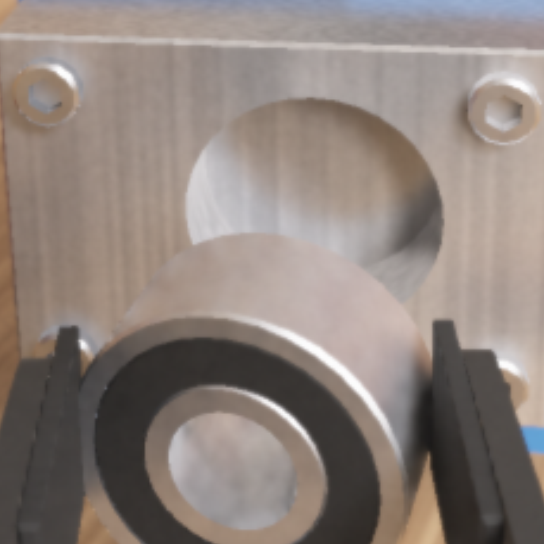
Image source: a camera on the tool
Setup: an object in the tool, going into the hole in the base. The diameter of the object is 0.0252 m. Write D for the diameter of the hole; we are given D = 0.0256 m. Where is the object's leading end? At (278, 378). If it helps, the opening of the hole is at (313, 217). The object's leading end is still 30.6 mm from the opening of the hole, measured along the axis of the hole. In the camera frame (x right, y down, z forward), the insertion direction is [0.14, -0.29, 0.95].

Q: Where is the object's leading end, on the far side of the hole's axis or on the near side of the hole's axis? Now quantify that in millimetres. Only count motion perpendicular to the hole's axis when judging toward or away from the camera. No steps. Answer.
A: near side, 2.2 mm
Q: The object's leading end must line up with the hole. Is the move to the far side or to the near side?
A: far side
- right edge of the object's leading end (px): (435, 430)
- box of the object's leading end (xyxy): [129, 232, 437, 516]
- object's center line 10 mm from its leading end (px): (239, 457)
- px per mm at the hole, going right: 10.2
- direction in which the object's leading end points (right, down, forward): [0.31, -0.28, 0.91]
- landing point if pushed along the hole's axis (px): (314, 196)
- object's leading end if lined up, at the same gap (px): (277, 403)
